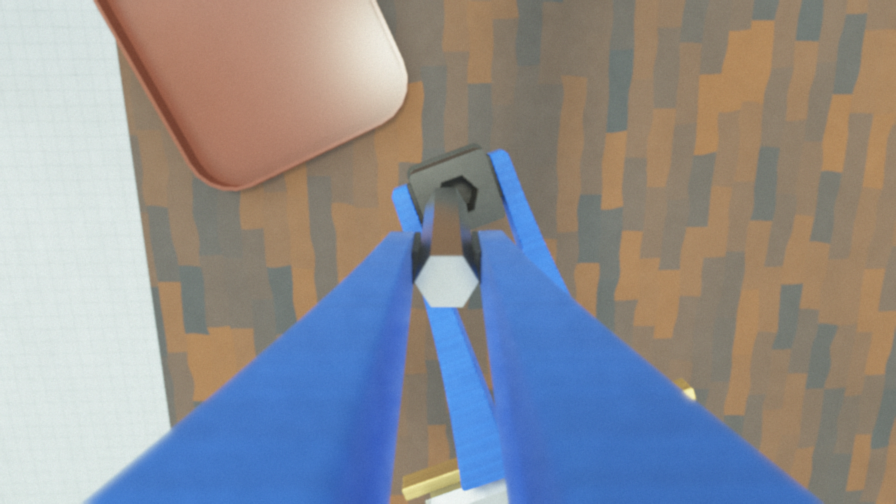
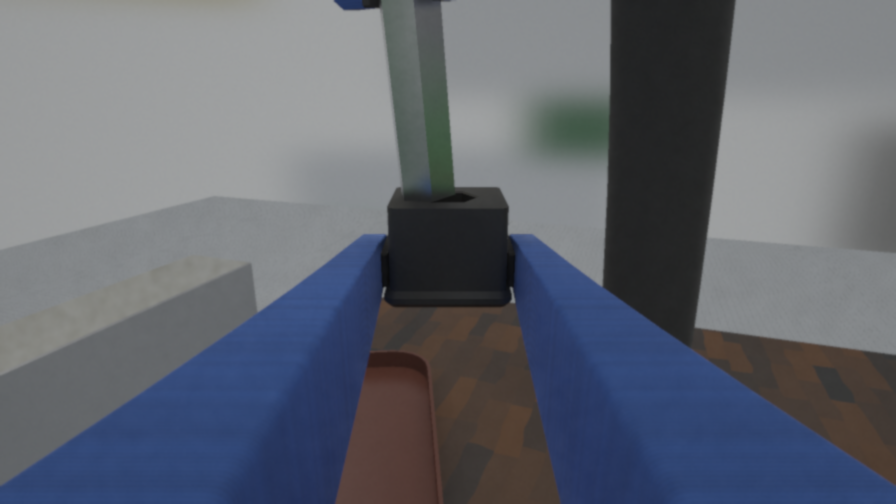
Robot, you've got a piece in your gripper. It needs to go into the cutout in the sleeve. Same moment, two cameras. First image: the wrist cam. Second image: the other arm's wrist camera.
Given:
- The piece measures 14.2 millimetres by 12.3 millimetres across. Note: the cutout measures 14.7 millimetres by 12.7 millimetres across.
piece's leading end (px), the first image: (446, 204)
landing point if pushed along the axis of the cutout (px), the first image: (445, 204)
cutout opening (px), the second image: (447, 196)
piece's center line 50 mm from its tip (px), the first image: (446, 254)
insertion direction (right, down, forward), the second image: [0.00, 0.95, 0.31]
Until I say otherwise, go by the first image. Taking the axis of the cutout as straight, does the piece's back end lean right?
no
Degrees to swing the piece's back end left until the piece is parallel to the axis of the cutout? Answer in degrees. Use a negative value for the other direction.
-2
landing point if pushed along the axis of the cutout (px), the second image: (427, 197)
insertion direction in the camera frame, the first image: [-0.05, -0.23, 0.97]
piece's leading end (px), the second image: (427, 193)
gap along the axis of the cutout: 1.0 mm
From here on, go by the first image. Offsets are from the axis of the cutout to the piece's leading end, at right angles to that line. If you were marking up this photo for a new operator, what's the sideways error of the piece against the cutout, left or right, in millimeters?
Left, 4.2 mm
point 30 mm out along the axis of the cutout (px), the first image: (464, 209)
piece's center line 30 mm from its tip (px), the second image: (415, 62)
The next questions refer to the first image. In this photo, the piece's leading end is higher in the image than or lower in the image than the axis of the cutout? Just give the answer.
lower
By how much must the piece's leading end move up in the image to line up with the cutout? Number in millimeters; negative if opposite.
2.8
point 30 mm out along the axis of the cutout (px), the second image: (447, 67)
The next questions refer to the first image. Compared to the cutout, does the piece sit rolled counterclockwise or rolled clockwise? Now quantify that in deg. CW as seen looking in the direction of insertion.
clockwise, 20°
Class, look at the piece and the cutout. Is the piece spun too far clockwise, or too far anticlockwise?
clockwise
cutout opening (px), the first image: (457, 196)
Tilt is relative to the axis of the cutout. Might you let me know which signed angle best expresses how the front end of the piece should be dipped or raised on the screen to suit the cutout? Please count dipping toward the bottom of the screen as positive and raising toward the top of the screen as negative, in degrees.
+6°
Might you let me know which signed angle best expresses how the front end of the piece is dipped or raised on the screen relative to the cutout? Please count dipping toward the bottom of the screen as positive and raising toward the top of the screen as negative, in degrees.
-6°
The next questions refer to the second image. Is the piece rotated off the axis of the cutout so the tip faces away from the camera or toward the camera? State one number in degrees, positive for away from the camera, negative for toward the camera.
5
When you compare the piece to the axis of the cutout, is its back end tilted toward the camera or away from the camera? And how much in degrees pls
toward, 5°
